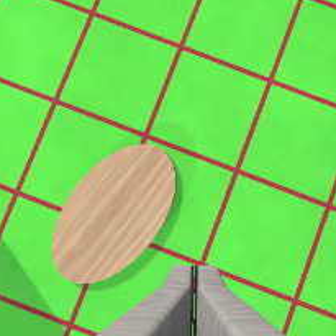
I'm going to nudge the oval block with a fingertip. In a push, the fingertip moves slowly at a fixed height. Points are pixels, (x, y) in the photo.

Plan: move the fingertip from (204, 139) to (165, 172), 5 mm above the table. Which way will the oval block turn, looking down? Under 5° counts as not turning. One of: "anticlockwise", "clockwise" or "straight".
straight
